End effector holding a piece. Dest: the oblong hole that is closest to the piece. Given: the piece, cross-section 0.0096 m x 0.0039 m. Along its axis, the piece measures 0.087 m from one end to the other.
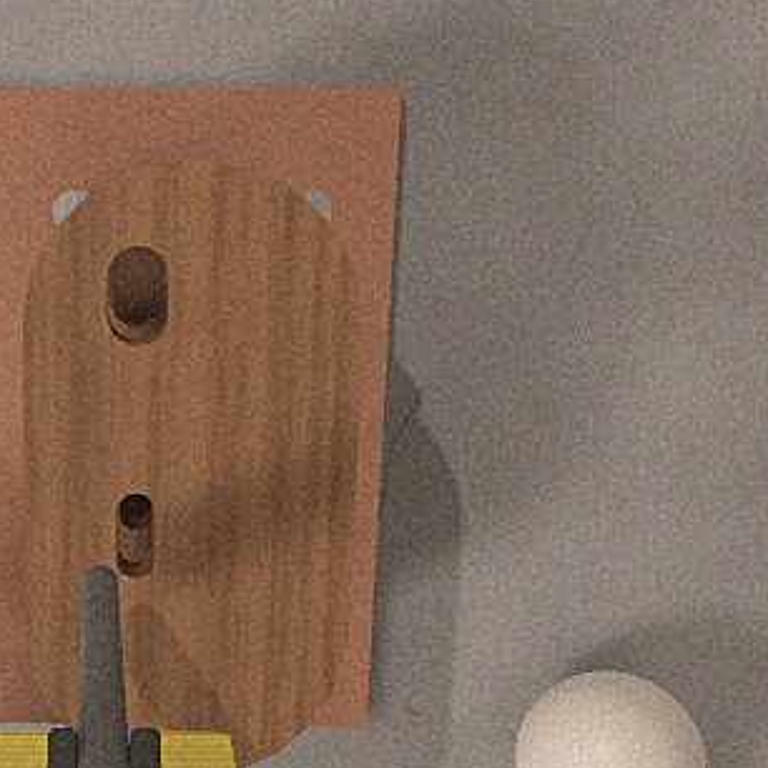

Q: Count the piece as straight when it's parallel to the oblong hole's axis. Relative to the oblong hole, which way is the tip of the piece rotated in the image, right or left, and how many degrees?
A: Left, 2 degrees
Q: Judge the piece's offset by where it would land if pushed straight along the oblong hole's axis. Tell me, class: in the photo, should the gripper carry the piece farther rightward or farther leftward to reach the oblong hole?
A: It should carry it farther rightward.
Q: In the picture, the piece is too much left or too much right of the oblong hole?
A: Too much left
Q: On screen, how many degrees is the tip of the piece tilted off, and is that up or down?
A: 2°, up
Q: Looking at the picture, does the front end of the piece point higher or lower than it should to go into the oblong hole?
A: higher
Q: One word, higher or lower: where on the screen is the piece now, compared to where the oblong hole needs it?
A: lower
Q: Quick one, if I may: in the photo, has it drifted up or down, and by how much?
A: Down, 5.7 mm
